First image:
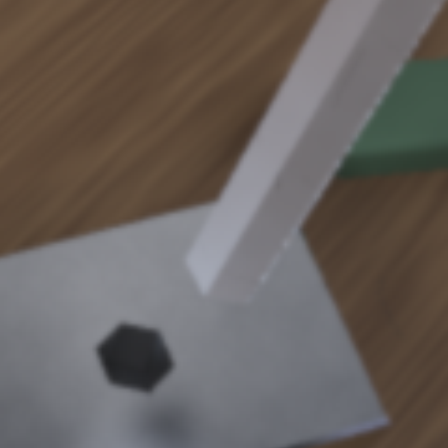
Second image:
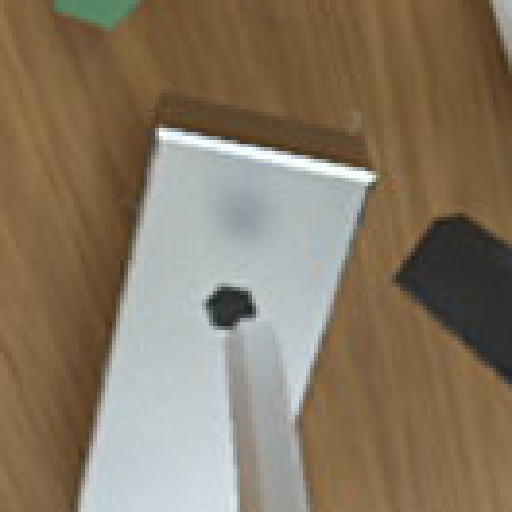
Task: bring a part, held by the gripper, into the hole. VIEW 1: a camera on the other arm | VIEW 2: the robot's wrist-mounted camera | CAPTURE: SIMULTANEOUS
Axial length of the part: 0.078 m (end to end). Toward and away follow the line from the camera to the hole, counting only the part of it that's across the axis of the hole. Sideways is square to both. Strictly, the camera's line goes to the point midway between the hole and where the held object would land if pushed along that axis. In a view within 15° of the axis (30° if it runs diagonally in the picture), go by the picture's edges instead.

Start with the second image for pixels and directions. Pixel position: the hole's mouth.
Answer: (230, 308)

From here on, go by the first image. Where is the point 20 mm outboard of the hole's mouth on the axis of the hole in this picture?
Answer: (172, 258)

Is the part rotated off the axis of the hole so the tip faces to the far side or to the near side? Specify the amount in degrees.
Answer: 5° to the near side

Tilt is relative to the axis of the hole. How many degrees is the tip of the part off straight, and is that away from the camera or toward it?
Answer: 5°, toward the camera

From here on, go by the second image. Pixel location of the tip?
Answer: (252, 343)

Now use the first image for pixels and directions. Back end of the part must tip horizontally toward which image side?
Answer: Left

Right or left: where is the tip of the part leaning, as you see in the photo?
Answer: left

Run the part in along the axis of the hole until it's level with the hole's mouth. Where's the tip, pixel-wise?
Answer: (186, 355)

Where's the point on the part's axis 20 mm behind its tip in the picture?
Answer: (302, 141)

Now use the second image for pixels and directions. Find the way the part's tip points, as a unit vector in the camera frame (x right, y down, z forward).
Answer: [-0.03, -0.53, 0.85]

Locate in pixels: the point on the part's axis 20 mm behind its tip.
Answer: (260, 412)

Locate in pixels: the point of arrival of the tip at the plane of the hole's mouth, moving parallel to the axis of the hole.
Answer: (248, 278)

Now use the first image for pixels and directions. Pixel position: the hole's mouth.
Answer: (135, 357)

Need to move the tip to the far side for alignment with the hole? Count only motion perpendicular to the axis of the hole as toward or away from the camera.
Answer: No

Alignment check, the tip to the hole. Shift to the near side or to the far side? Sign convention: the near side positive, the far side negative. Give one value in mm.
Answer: 2.5

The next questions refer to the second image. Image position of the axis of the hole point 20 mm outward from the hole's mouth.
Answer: (234, 385)

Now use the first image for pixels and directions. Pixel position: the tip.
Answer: (224, 271)
